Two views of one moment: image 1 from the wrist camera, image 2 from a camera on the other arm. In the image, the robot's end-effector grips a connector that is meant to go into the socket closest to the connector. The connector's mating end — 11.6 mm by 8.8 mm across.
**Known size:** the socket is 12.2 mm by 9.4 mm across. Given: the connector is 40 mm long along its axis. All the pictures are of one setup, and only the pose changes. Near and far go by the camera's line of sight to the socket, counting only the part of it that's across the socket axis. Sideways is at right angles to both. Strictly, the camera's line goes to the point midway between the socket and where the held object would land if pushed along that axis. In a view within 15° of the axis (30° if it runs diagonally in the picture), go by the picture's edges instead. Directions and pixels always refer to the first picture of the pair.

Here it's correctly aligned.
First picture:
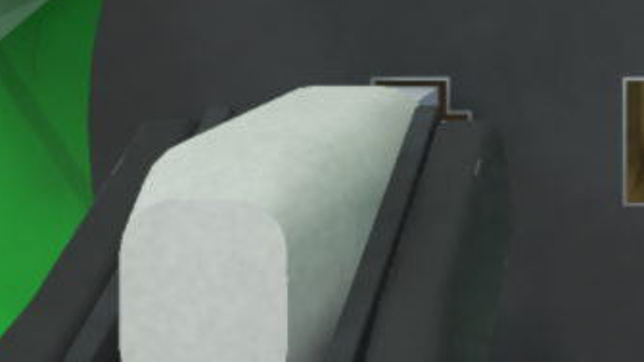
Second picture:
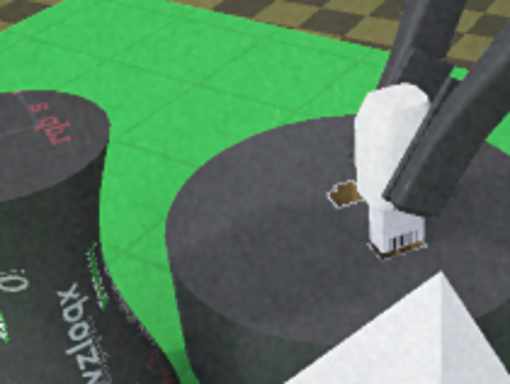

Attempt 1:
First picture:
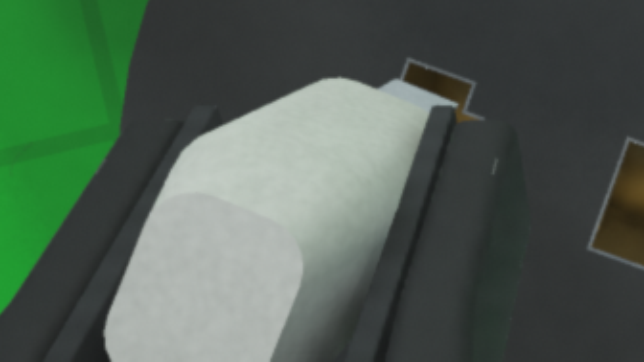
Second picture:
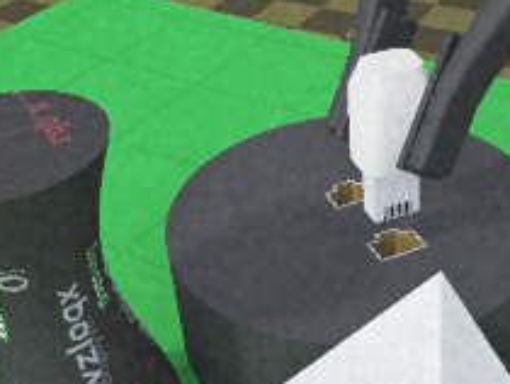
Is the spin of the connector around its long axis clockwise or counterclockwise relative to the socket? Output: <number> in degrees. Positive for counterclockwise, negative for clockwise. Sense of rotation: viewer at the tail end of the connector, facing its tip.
-2
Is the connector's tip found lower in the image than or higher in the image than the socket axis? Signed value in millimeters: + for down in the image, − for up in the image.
0
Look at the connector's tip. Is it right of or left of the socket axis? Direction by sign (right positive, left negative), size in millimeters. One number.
1
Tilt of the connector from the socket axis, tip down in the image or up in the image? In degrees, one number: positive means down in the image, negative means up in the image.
0

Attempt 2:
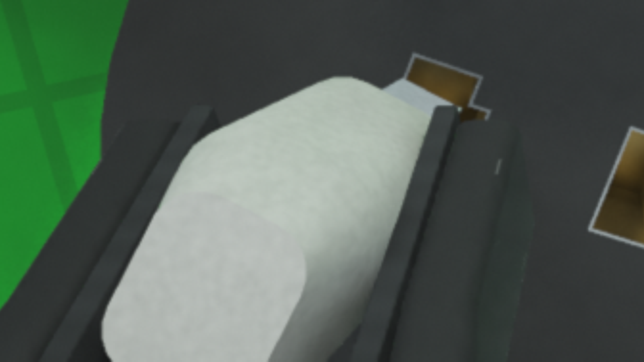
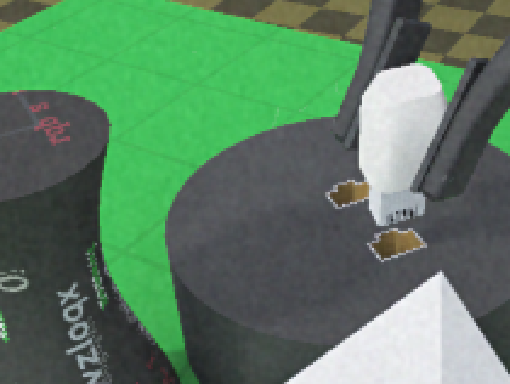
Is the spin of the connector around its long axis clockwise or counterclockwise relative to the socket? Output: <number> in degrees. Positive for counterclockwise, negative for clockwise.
-5
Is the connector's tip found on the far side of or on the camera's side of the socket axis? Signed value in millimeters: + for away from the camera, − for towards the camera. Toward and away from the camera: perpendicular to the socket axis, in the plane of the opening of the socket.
-1
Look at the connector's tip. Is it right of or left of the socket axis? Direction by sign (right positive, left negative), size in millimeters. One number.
-1
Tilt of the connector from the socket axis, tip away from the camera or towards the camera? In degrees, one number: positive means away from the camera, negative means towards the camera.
3

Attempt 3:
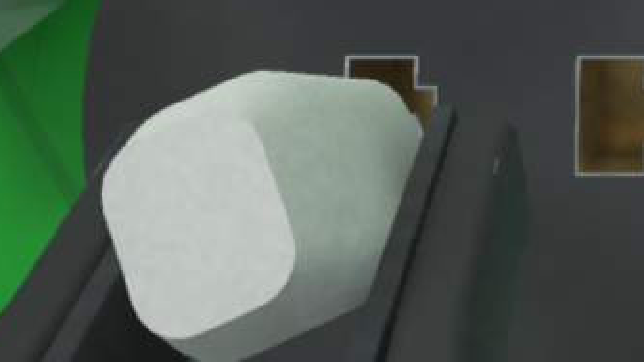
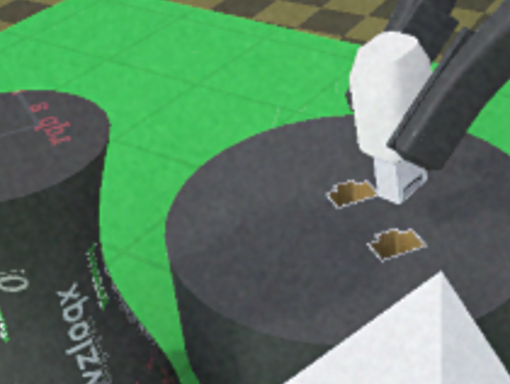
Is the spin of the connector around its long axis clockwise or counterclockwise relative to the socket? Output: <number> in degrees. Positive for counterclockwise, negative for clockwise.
24
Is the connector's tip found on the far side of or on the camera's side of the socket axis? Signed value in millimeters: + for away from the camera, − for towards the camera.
-4
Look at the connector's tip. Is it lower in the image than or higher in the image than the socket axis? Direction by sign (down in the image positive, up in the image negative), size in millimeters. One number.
7
